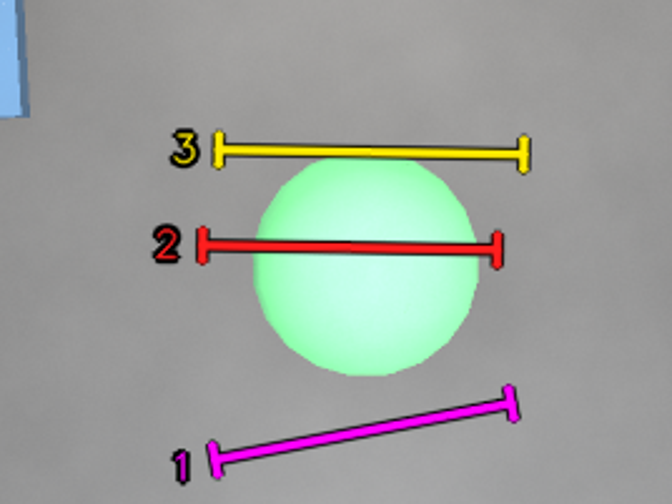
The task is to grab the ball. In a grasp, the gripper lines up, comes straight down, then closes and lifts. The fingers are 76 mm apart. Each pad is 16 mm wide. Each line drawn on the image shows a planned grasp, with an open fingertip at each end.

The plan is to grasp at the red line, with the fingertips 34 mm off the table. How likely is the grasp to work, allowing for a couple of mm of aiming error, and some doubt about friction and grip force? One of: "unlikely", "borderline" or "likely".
likely
